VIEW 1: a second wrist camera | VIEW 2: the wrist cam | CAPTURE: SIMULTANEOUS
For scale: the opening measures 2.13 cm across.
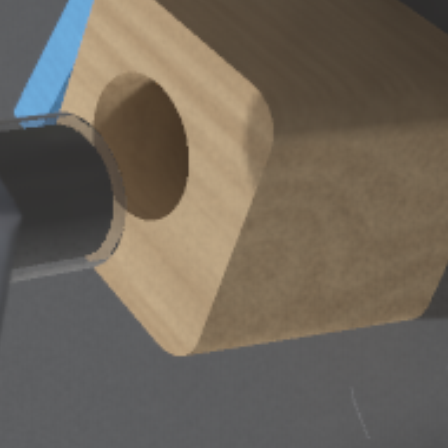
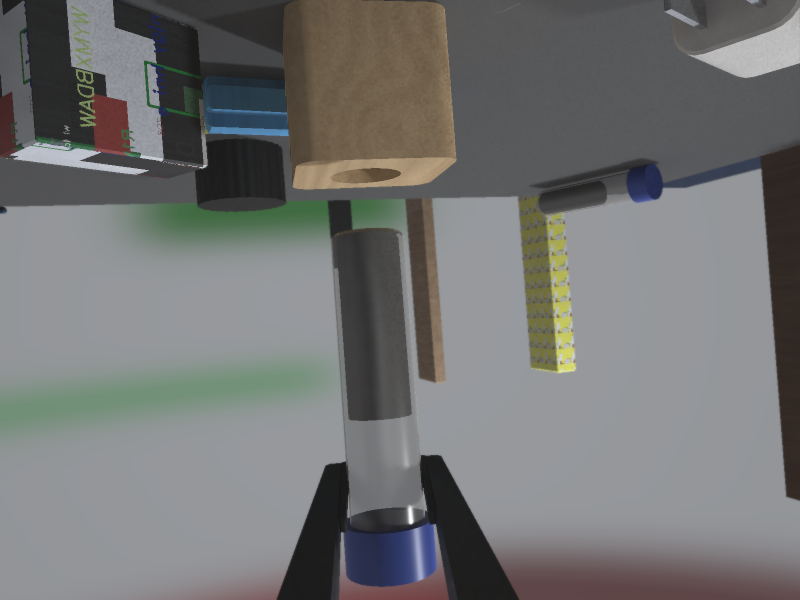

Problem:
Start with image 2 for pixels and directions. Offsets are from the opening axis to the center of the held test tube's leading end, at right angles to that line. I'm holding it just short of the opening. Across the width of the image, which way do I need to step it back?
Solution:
To the right.
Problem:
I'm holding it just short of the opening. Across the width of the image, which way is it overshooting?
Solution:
To the left.
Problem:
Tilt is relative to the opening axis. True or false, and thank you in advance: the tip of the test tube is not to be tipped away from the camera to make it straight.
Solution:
True
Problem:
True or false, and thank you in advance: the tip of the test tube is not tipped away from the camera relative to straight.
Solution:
False
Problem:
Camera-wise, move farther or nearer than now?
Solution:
Farther
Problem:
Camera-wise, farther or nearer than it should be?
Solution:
Nearer
